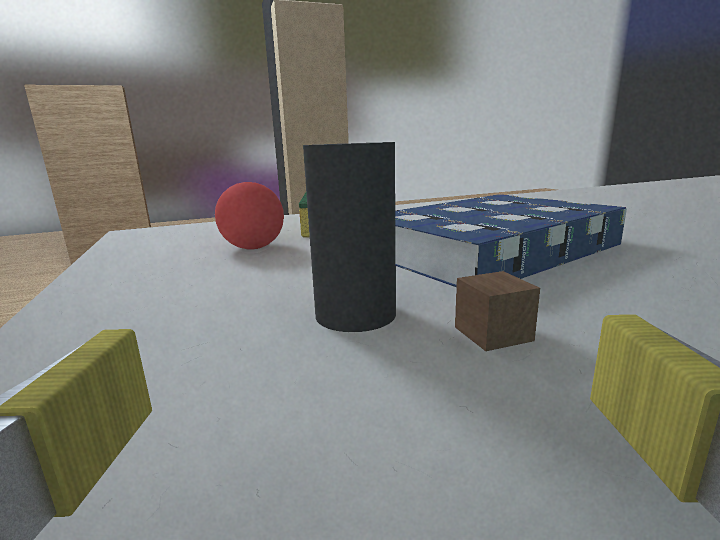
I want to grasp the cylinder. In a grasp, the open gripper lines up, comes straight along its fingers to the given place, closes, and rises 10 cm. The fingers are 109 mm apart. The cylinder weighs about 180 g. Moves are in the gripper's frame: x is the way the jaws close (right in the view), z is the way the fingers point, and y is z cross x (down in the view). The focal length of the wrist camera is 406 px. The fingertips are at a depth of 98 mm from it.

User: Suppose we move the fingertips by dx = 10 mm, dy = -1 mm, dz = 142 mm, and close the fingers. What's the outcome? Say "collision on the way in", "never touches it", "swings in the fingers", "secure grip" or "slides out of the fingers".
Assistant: secure grip

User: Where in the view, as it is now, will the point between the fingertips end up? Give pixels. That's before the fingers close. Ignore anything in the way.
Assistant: (382, 232)

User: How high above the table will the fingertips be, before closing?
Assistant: 51 mm

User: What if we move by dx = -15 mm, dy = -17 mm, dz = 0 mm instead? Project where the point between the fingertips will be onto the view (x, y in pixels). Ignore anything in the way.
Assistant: (299, 304)

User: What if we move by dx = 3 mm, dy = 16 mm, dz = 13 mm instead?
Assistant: (381, 391)
